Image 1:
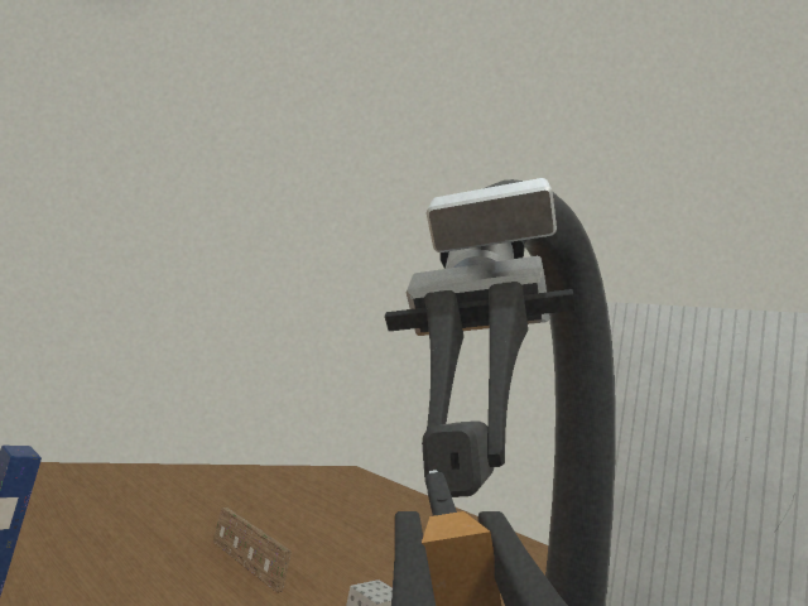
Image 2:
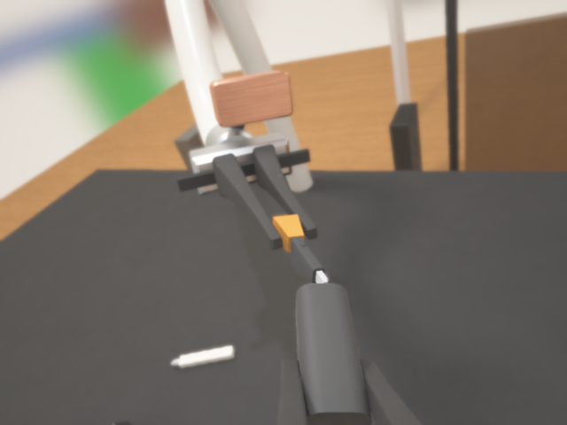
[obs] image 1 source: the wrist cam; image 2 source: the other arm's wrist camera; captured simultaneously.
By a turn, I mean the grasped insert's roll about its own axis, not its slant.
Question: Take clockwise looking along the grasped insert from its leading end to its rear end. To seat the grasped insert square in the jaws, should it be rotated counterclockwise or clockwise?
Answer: counterclockwise

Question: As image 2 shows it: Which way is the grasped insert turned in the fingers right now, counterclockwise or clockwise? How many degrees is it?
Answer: clockwise, 9°

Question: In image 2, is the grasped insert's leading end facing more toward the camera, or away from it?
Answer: toward

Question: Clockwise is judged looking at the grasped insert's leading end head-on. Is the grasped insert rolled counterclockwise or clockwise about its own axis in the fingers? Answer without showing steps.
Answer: clockwise

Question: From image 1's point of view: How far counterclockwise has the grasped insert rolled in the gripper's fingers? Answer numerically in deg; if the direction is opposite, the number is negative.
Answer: 9
